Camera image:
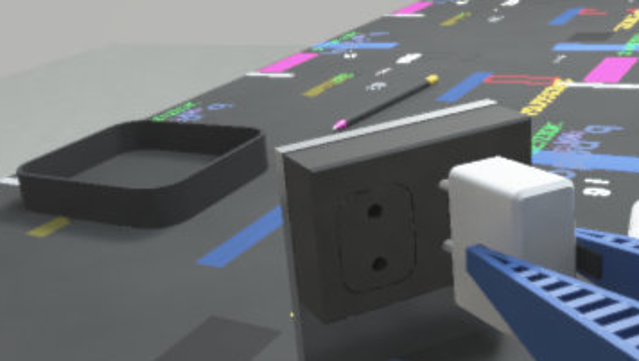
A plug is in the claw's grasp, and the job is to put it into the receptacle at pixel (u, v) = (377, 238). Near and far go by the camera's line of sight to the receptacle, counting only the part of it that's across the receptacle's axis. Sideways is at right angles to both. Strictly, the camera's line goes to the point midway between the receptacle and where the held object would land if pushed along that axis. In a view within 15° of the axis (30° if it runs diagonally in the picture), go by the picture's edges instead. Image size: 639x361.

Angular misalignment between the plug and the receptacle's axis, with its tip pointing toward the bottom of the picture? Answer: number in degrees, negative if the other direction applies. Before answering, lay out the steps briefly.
Tip at [445, 216]
30 mm back along its center line: [509, 245]
If it were straight, that would be at [509, 250]
The difference has a component of 4.3 px toward the top of the picture
At about 3.73 px/mm, that's 4.3 / 3.73 = 1.2 mm
Its tail end leans asin(1.2 / 30) = 2° that way, so its tip points toward the bottom of the picture
Answer: 2
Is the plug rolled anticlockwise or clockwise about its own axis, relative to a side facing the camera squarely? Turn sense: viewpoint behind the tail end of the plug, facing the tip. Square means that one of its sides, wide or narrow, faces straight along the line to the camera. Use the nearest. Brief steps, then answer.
Across its tip, its midline runs from [443, 179] to [447, 252]
Square to the camera, that would run from [461, 181] to [429, 251]
So it's rolled about 33° anticlockwise
Answer: Anticlockwise
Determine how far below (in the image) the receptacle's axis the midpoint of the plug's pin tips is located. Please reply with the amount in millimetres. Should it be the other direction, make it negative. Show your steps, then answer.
Tip at [445, 216], receptacle at [377, 238]
Gap along the axis ≈ 30.3 mm
Pushed straight in, it lands at [393, 188]
Its miss has a component of 51.4 px toward the top of the picture
Scale that way ≈ 3.01 px/mm
Offset = 51.4 / 3.01 = 17.1 mm
Answer: -17.1
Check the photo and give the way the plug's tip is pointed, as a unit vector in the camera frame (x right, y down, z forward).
[-0.38, -0.16, 0.91]
